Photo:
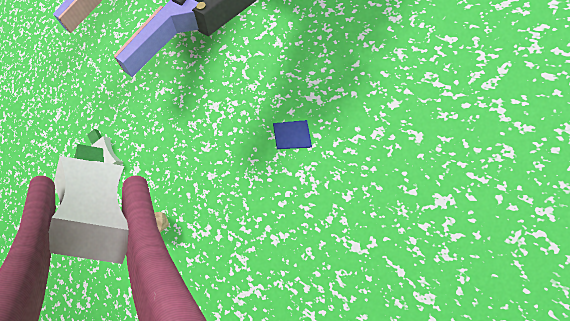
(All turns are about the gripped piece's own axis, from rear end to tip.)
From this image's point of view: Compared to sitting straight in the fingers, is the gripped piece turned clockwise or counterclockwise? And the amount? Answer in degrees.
Clockwise, 12 degrees
